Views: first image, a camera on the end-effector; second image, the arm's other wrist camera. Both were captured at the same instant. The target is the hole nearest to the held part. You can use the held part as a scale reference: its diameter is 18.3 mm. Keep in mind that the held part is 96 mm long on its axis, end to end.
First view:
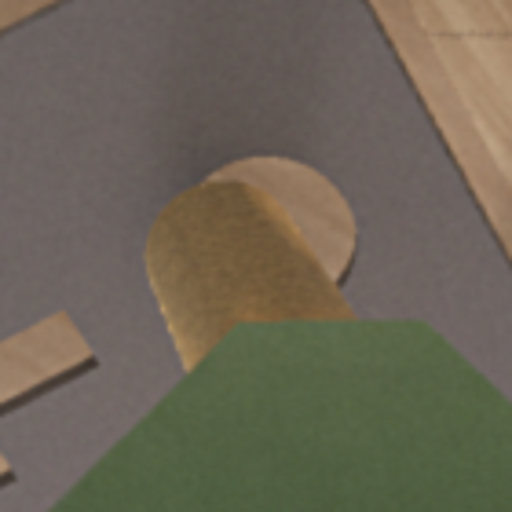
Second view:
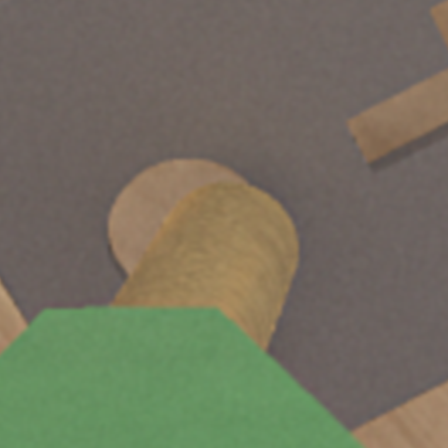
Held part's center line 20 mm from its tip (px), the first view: [251, 307]
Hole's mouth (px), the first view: [268, 242]
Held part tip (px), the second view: [229, 248]
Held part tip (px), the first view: [223, 253]
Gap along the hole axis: 5 mm

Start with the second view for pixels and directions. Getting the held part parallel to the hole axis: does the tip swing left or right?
Left

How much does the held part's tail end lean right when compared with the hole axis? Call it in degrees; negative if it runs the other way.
-11
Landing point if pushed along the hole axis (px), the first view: [224, 241]
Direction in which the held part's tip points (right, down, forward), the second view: [0.03, -0.33, 0.94]
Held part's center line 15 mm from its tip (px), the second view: [212, 284]

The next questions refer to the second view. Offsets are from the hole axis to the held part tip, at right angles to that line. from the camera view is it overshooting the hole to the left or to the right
to the right

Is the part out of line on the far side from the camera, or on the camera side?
On the far side from the camera, 1 mm.

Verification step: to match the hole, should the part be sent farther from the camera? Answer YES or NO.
NO
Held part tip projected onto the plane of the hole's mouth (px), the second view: [227, 237]

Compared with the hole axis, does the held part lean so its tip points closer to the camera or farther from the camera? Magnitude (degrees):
Farther, 2°
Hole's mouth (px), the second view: [188, 236]
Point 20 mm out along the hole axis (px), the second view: [194, 284]
